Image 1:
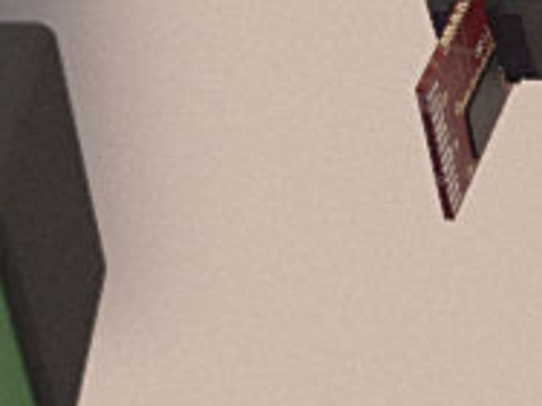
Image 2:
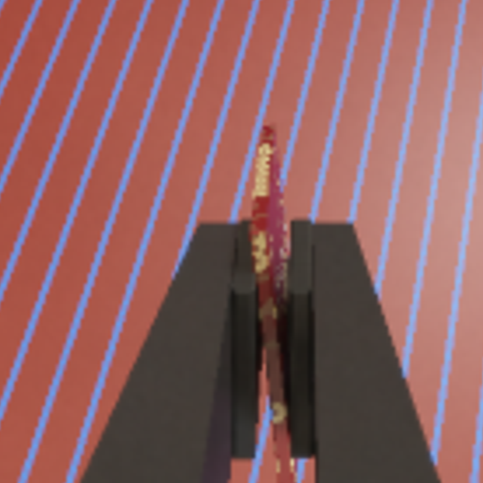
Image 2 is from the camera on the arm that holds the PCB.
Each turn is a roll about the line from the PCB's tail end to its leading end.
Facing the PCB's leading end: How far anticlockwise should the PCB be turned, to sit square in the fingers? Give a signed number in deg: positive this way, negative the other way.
6
